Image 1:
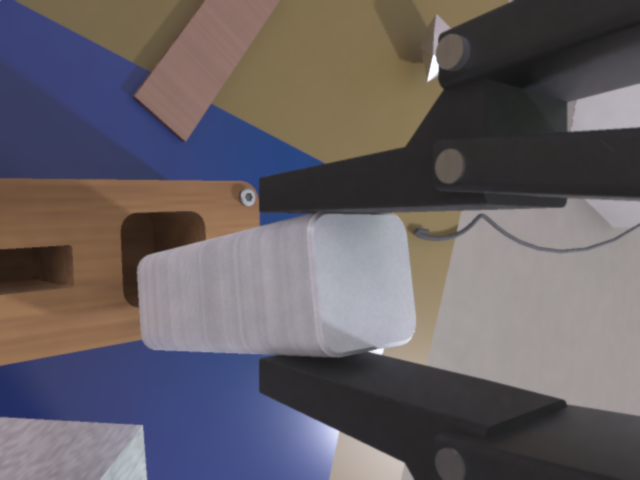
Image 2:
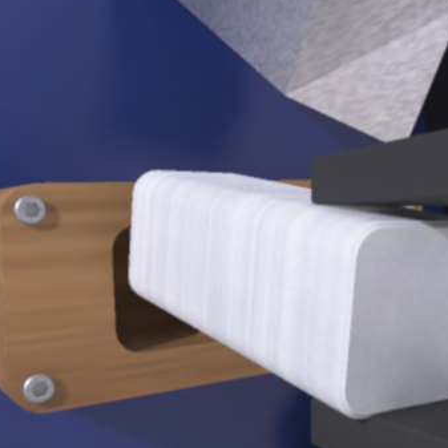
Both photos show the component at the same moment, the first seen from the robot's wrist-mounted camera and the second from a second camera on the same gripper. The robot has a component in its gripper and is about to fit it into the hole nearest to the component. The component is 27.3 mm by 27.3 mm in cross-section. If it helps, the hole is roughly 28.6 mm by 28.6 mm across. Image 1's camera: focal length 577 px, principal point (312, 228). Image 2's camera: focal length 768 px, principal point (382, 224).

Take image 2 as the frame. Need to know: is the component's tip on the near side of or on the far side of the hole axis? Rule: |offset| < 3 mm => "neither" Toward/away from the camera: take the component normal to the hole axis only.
neither
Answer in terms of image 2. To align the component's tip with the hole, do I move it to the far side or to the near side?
Far side
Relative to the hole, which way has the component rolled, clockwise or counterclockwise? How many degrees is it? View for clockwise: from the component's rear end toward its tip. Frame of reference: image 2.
2.5° clockwise
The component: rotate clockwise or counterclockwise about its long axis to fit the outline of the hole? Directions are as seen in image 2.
Counterclockwise
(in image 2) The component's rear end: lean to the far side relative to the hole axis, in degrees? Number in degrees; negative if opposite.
2.9
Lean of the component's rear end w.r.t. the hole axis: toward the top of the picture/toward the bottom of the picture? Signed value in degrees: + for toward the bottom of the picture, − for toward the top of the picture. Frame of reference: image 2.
7.8
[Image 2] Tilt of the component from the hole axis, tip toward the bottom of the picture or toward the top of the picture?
Up
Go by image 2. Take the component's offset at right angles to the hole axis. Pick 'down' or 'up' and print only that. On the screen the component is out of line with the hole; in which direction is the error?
up
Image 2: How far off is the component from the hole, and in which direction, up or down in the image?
11.9 mm up
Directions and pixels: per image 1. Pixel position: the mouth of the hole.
(166, 257)
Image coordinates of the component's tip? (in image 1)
(182, 299)
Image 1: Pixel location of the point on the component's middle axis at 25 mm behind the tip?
(225, 294)
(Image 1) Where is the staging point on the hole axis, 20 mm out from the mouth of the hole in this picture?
(200, 260)
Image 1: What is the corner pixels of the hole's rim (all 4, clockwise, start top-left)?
(119, 212), (204, 210), (208, 298), (123, 310)
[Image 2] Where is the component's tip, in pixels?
(190, 233)
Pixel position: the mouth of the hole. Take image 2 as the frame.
(176, 285)
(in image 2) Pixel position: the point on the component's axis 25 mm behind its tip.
(244, 253)
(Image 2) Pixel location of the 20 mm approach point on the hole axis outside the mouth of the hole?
(212, 291)
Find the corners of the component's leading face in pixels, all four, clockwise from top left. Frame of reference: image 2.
(136, 173), (246, 177), (239, 287), (130, 294)
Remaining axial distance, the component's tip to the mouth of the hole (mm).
9.1 mm
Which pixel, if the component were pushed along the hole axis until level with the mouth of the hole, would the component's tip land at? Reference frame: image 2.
(175, 233)
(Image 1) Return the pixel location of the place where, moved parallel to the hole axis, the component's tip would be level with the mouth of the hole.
(167, 296)
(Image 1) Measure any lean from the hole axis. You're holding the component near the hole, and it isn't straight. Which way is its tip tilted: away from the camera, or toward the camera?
away
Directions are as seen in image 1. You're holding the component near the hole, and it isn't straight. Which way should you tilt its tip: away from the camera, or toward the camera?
toward
